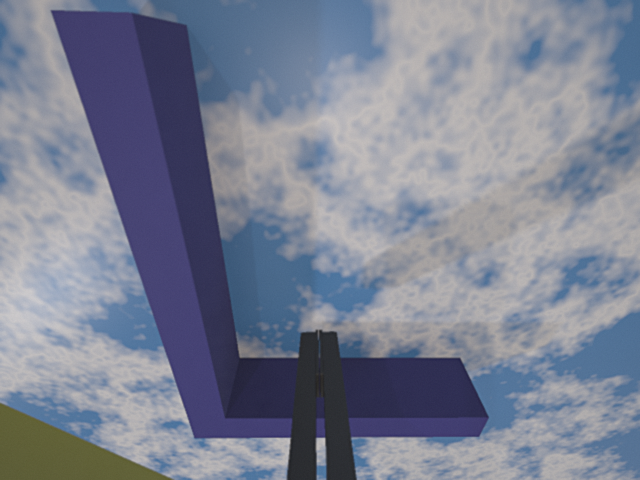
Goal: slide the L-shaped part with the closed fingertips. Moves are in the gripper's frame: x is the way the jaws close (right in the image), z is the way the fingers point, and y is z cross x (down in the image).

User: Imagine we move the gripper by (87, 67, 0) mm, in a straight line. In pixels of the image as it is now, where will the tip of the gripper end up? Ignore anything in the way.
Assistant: (487, 427)

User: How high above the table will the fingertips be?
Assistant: 20 mm

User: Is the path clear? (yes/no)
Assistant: no
